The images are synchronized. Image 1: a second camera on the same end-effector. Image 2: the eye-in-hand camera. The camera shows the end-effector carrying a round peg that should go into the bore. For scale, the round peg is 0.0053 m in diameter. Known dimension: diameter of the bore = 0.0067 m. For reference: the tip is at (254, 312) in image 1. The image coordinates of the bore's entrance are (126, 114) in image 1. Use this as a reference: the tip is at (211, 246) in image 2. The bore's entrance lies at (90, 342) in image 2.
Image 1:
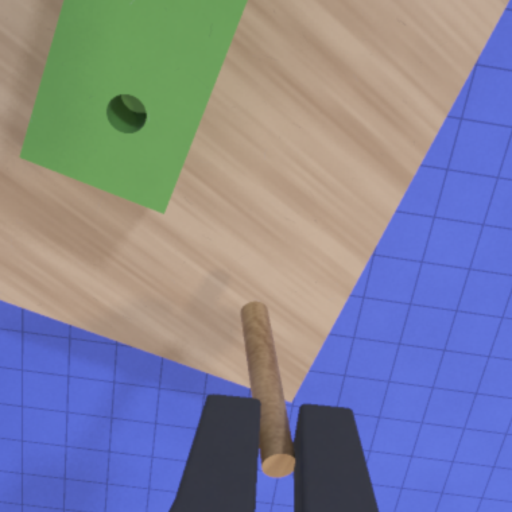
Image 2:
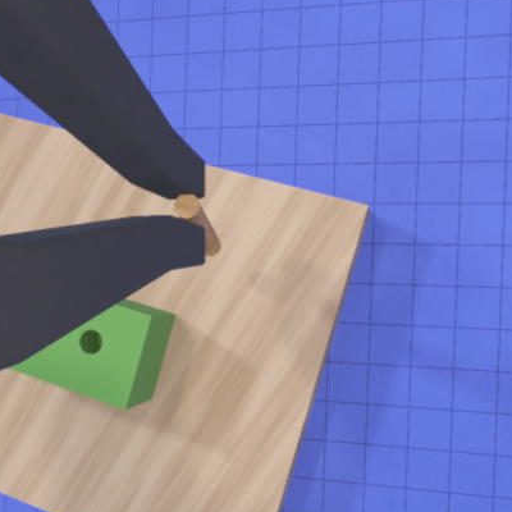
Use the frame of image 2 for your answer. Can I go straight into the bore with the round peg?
Not yet. Swing the round peg's tail end 9 degrees down in the image and 6 degrees farther from the camera, pivoting on its tip. Shift the round peg 26 mm down in the image and 34 mm farther from the camera. Then push it straight in.
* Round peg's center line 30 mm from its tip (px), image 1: (273, 428)
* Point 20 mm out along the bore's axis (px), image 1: (101, 152)
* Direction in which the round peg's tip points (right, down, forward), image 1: [-0.14, -0.58, 0.80]
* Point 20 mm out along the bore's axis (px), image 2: (58, 346)
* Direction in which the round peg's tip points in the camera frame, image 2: [0.16, 0.15, 0.98]
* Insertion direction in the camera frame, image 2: [0.28, 0.00, 0.96]
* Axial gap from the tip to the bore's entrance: 2 mm
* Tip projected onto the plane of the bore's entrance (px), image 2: (213, 246)
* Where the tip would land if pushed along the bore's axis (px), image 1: (254, 306)
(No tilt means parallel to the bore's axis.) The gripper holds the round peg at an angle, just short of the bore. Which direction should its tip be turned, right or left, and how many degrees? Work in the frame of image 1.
Right, 10 degrees
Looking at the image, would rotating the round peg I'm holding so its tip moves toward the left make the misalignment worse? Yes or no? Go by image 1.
Yes
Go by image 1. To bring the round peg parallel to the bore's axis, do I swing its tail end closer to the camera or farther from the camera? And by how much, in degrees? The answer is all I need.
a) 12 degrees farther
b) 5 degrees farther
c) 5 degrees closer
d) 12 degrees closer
c
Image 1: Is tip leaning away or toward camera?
toward
